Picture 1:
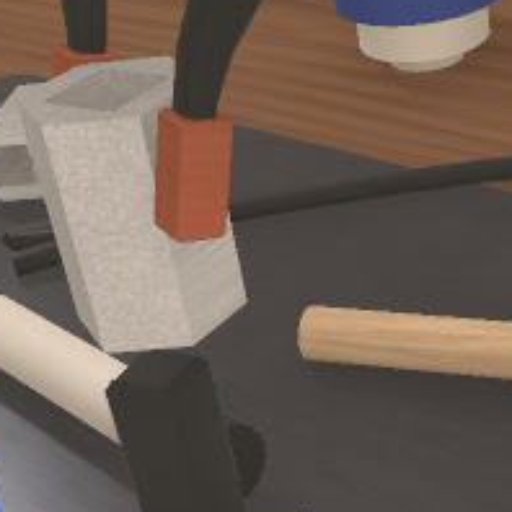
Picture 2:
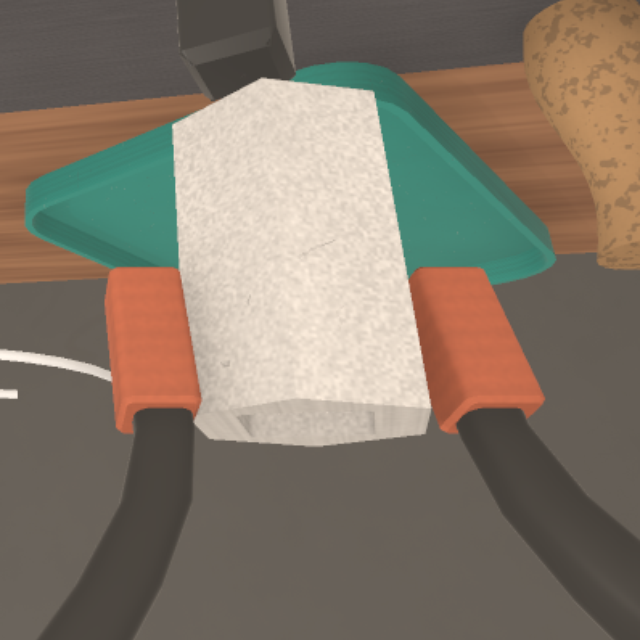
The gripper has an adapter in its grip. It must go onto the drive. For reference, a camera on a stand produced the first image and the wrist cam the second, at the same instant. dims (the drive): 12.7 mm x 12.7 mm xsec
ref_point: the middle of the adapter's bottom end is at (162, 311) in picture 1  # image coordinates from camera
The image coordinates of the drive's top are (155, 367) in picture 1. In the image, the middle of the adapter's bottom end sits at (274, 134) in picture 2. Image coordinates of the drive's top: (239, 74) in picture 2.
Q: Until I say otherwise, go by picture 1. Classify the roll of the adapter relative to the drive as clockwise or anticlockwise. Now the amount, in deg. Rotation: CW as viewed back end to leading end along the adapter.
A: 7 deg clockwise
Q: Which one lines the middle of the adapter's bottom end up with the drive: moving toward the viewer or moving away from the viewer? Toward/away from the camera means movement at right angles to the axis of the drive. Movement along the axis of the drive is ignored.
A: Away
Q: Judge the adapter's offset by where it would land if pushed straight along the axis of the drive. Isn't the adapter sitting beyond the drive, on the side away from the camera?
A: No
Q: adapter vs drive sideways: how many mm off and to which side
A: 3.4 mm, right
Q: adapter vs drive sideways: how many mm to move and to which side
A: 3.4 mm, left
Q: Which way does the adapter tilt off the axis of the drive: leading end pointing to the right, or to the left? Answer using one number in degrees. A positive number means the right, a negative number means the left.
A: -1
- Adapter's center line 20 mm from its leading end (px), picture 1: (133, 192)
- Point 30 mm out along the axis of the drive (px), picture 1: (108, 197)
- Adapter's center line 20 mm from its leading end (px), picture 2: (291, 284)
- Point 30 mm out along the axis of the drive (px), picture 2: (259, 287)
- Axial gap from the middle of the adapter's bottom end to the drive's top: 10.5 mm
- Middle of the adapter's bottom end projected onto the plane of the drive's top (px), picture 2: (266, 64)
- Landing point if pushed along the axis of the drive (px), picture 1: (177, 367)
